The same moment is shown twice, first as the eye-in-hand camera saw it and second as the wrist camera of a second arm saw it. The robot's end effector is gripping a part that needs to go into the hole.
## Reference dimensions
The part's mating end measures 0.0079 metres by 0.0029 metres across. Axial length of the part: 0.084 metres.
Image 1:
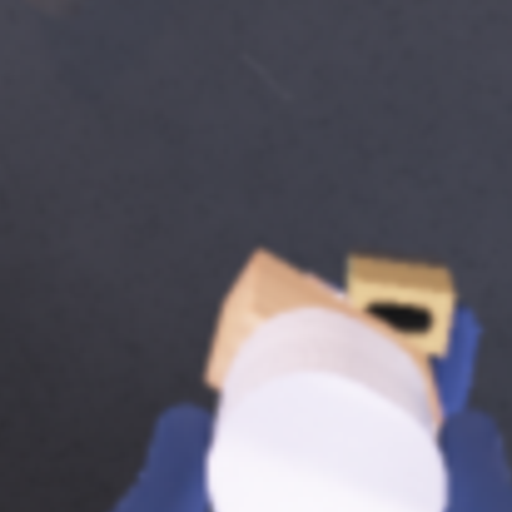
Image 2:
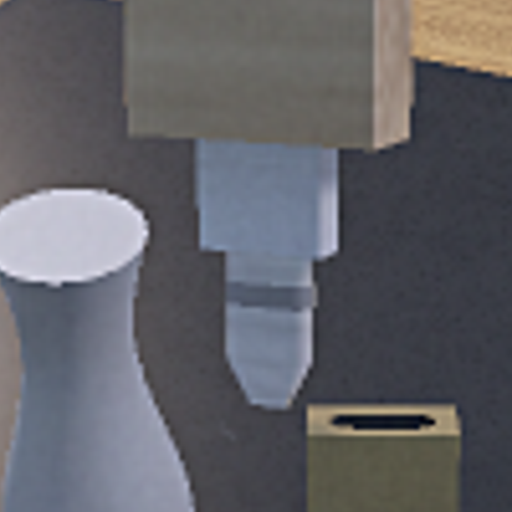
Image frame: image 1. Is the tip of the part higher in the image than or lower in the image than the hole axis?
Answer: Higher
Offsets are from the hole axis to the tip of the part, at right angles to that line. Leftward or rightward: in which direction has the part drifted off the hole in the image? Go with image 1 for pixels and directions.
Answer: Leftward
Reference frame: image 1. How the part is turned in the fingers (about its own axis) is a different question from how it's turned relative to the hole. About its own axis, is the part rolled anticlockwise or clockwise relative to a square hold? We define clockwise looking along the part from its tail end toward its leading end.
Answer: Clockwise
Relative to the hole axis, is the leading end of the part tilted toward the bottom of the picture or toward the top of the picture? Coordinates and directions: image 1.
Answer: Down
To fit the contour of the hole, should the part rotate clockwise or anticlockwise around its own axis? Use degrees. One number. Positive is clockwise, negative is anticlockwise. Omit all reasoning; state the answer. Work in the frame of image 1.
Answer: -23
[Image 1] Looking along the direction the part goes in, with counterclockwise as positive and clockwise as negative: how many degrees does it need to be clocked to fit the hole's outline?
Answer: 23°
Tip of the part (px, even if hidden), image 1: [325, 291]
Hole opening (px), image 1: [398, 317]
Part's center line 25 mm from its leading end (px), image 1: [325, 333]
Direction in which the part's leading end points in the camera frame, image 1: [0.03, -0.25, 0.97]
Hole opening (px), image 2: [382, 421]
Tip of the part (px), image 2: [269, 404]
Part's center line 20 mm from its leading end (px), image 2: [268, 171]
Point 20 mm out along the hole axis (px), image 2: [385, 188]
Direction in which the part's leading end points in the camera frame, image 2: [0.00, 0.95, 0.32]
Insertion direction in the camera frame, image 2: [0.00, 0.93, 0.36]
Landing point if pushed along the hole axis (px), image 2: [269, 412]
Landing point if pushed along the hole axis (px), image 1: [325, 290]
